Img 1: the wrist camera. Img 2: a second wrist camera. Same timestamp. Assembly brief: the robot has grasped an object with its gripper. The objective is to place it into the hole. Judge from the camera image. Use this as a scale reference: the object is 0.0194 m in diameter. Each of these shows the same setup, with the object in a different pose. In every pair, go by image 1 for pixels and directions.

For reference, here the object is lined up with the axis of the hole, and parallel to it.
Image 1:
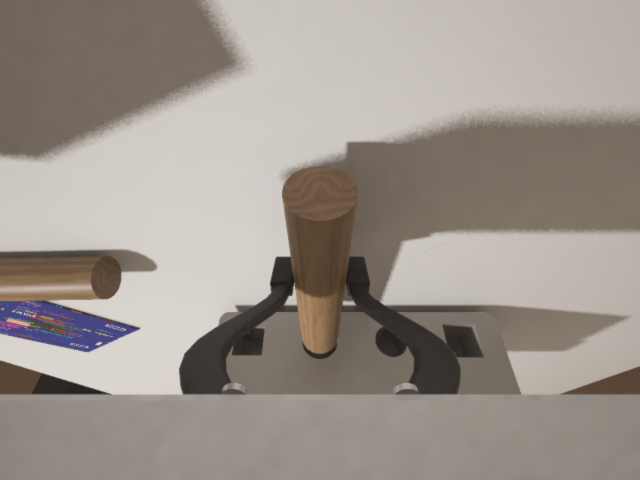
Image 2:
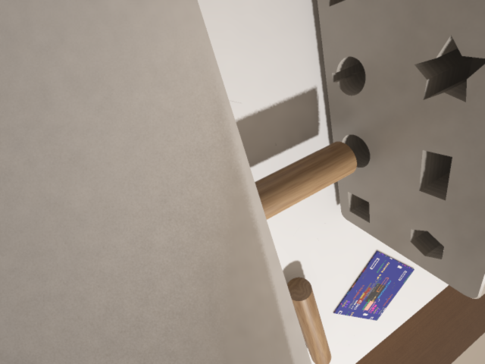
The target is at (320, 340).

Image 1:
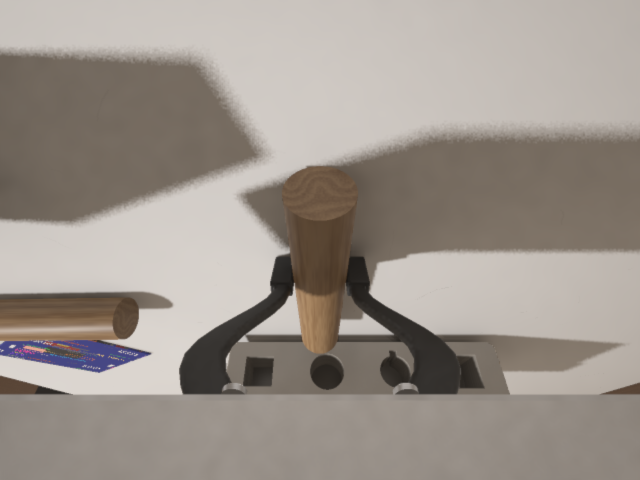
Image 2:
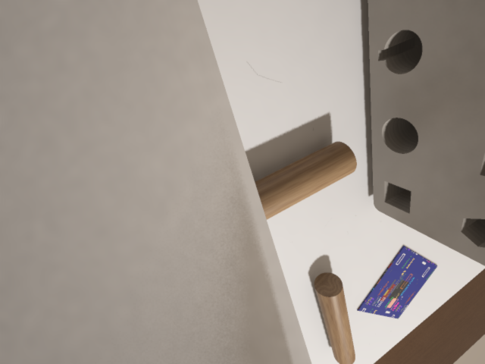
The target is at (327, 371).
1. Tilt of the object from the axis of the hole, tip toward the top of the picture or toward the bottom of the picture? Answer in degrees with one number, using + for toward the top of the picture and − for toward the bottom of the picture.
0
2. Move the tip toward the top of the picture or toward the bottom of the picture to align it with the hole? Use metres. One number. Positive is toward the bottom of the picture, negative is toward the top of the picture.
0.0119
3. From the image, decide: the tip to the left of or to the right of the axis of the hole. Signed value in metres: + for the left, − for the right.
0.0042

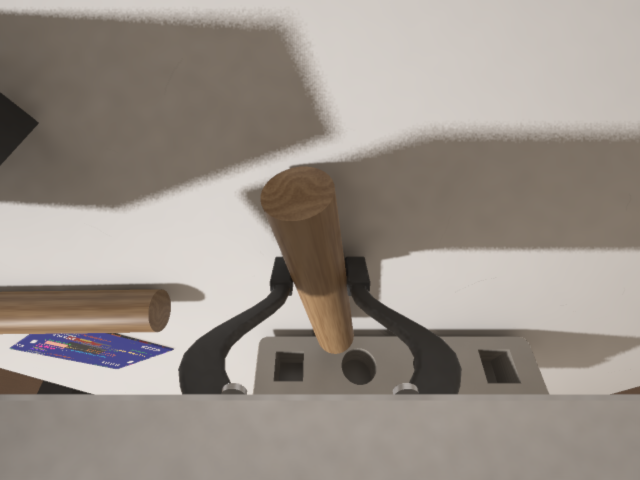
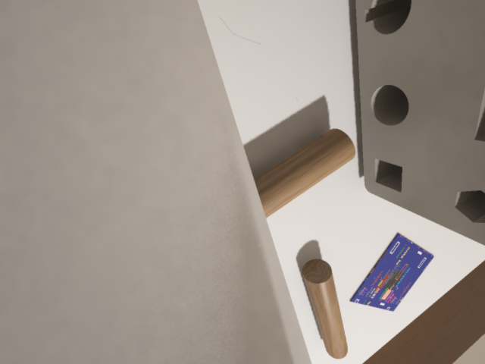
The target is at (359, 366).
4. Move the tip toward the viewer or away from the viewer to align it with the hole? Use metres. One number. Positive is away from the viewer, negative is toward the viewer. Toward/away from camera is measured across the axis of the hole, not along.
-0.0059
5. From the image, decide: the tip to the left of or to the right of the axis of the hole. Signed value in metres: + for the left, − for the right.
0.0163

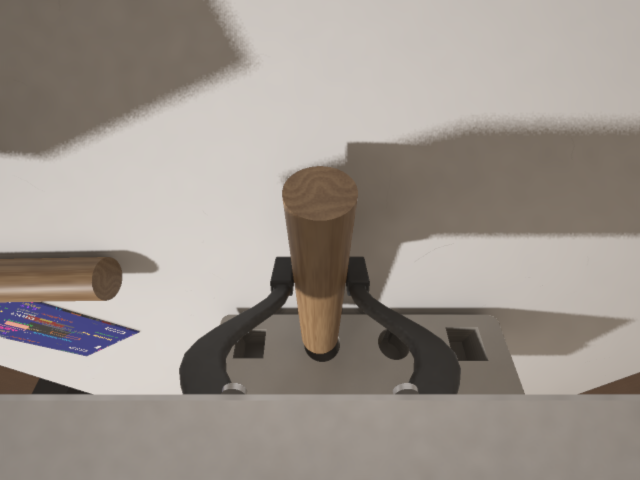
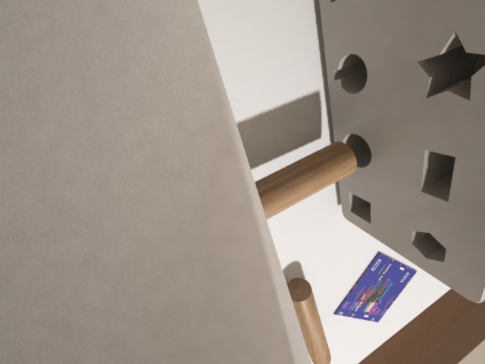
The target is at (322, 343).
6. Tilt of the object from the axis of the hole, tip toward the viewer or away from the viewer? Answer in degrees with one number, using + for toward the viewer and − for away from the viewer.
-1
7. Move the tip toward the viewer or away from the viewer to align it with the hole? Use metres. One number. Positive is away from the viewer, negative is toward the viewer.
-0.0017
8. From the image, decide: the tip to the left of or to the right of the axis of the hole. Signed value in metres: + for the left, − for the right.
0.0012
